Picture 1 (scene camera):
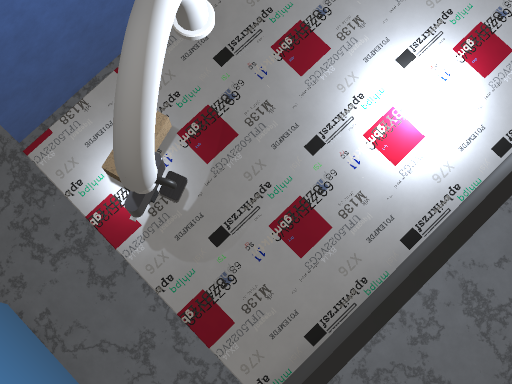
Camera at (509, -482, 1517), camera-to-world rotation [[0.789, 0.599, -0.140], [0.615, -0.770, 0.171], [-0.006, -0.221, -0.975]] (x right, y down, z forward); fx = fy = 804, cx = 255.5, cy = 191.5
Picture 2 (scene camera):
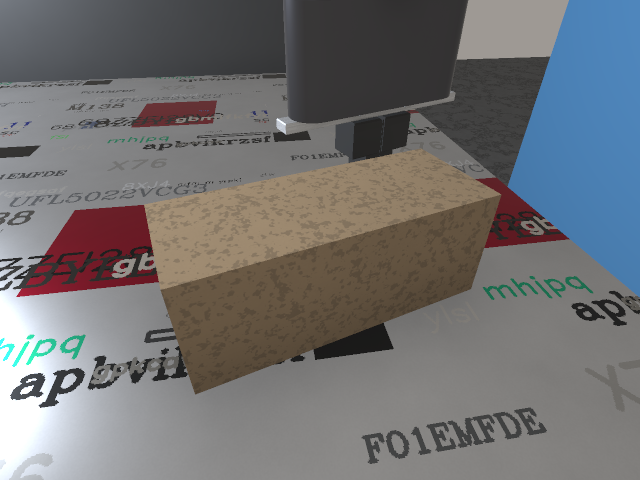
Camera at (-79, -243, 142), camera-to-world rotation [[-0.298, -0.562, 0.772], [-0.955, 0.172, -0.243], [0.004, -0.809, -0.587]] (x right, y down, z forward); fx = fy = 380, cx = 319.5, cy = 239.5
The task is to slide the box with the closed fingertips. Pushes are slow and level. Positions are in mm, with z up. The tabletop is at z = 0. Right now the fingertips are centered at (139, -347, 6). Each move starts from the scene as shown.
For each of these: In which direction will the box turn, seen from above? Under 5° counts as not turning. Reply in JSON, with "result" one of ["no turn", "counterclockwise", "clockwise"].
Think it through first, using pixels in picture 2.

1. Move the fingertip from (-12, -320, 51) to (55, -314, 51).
Center of mass: (326, 251)
Path: (482, 309) to (379, 209)
Looking along the push, its line passes 24 mm right of the center of mass.
Pushing on the right turns it counterclockwise.
Answer: {"result": "counterclockwise"}

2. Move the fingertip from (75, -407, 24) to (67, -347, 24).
Center of mass: (326, 251)
Path: (503, 207) to (421, 231)
The line of the push goes through the center of mass.
That leaves almost no lever to turn it.
Answer: {"result": "no turn"}

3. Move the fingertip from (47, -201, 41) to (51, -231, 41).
Center of mass: (326, 251)
Path: (117, 287) to (196, 266)
The line of the push goes through the center of mass.
That leaves almost no lever to turn it.
Answer: {"result": "no turn"}
